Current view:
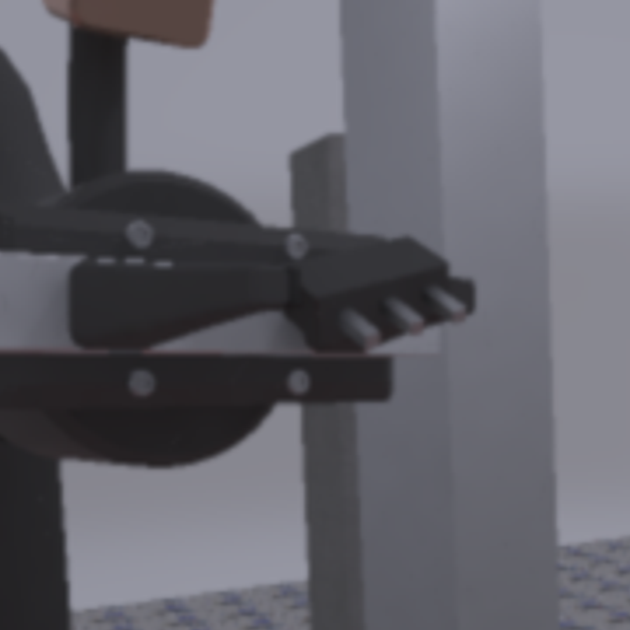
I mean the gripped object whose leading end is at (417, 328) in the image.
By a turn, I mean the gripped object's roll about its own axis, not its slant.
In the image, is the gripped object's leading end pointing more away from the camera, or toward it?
Toward
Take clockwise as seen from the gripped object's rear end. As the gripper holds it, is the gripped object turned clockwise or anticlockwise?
Clockwise
